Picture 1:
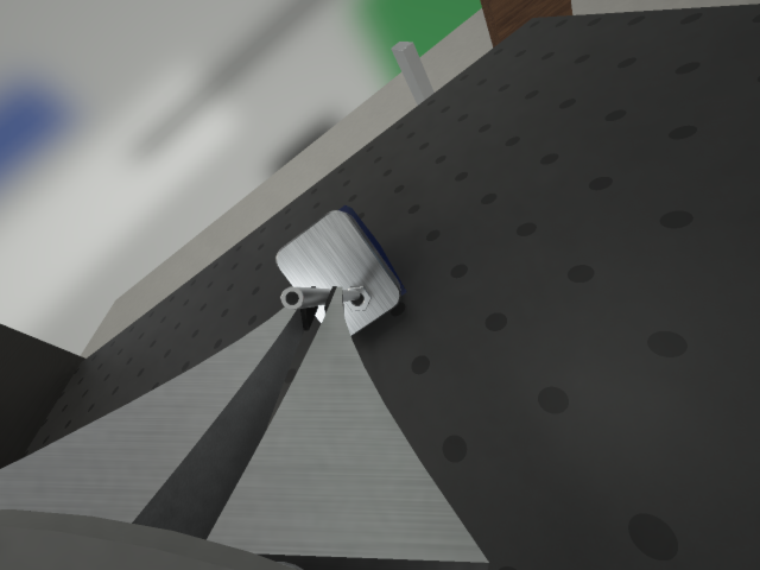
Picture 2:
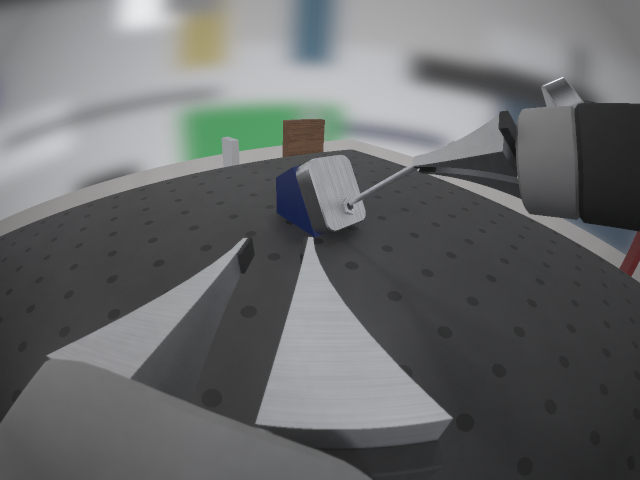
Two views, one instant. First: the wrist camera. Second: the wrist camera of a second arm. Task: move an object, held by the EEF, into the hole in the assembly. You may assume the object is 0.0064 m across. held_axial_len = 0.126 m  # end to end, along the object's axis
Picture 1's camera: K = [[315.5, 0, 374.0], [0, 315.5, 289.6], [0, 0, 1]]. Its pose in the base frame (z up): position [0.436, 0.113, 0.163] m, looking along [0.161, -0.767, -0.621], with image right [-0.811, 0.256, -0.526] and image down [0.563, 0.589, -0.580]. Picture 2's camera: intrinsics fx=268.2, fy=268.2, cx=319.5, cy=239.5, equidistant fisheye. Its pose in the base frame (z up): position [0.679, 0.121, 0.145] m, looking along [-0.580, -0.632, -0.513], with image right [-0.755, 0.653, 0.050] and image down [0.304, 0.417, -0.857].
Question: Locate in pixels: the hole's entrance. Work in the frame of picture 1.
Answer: (357, 299)
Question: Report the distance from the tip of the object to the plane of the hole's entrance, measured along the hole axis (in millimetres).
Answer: 1 mm
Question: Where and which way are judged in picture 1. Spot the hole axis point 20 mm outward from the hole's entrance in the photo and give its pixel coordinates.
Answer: (353, 306)
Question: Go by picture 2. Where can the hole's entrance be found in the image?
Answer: (350, 206)
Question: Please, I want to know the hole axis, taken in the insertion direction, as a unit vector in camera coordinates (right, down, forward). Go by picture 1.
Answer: [0.06, -0.20, 0.98]
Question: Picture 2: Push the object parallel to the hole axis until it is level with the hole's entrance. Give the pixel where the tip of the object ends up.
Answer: (350, 203)
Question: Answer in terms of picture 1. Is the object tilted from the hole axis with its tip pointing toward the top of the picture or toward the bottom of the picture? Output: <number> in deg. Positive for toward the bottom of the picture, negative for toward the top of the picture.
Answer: 12
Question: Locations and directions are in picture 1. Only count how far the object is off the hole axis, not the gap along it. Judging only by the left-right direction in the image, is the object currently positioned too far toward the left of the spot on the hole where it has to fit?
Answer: Yes
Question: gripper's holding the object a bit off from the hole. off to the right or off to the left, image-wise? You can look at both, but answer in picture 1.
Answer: to the left
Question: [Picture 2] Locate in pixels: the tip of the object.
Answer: (350, 202)
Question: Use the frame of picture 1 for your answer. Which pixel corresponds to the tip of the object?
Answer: (355, 295)
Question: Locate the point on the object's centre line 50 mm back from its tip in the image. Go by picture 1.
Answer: (342, 295)
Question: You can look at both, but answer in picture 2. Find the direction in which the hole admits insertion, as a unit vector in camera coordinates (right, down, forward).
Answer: [-0.58, 0.09, 0.81]
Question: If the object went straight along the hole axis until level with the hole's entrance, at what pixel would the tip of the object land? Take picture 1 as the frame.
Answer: (355, 295)
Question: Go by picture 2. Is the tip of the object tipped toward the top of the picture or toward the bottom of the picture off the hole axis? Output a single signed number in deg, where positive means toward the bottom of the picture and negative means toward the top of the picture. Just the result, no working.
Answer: 11
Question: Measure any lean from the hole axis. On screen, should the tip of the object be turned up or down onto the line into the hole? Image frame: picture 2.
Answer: up
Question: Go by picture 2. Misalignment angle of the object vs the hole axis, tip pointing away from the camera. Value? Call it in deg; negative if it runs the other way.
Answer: -6
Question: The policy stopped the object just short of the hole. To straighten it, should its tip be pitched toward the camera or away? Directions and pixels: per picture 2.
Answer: Its tip should be pitched away from the camera.
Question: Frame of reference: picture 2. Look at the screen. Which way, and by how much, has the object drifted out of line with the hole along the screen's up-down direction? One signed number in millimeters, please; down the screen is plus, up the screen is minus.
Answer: -3 mm
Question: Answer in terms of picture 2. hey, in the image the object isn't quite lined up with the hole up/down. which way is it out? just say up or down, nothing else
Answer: up
